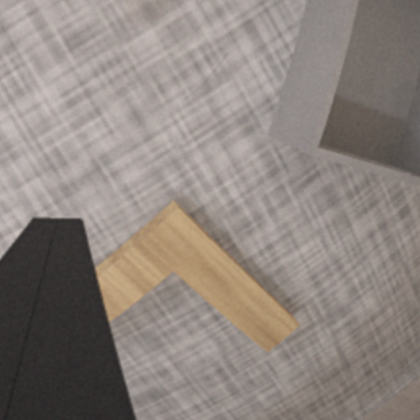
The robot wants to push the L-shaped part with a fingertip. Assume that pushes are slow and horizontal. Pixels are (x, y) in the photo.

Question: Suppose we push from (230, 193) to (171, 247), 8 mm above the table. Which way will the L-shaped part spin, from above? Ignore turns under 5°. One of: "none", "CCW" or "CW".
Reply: CCW
